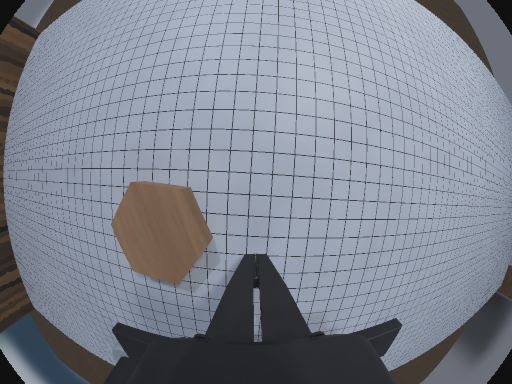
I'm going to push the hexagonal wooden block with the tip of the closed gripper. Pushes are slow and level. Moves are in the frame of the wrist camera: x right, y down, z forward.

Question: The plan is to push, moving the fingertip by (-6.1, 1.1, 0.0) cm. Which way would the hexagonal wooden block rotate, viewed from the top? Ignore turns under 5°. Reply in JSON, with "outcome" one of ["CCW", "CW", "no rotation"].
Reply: {"outcome": "CW"}
